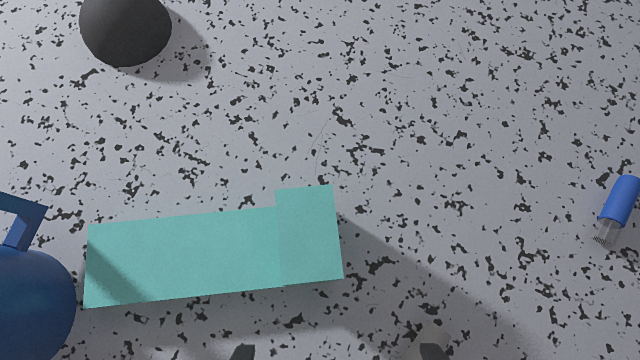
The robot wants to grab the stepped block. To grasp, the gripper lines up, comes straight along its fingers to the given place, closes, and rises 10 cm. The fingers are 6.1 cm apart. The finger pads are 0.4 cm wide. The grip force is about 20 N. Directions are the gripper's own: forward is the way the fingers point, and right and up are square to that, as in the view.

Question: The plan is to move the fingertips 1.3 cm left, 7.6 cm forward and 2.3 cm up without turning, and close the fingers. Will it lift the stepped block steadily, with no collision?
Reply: Yes.
